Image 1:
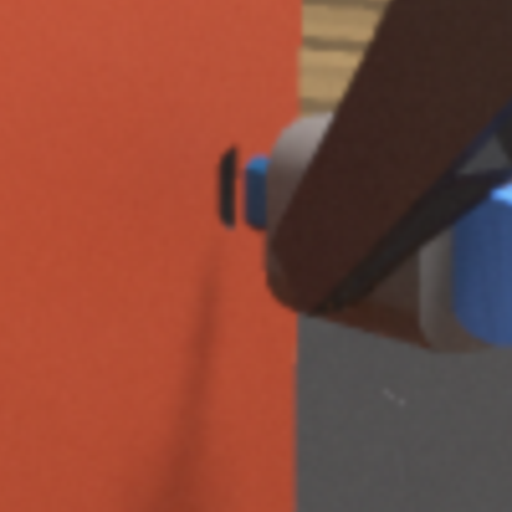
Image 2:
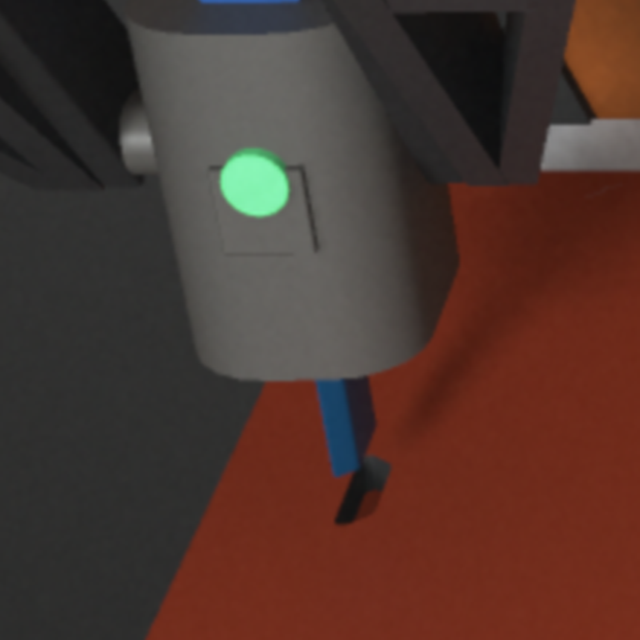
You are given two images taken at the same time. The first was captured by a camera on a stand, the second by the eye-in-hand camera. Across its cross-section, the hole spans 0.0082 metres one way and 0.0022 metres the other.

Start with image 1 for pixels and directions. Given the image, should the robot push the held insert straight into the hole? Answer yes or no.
Yes. It's lined up and straight, so slide it straight in.
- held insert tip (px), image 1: [248, 193]
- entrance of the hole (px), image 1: [227, 188]
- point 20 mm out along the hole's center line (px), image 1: [374, 226]
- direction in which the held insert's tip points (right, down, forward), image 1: [-0.57, -0.16, 0.81]
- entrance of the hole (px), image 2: [365, 489]
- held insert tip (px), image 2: [357, 447]
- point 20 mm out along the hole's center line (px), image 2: [310, 186]
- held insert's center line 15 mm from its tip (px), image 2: [316, 219]
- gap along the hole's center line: 2.9 mm
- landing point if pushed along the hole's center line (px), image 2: [365, 489]
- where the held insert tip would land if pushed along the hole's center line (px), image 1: [227, 188]
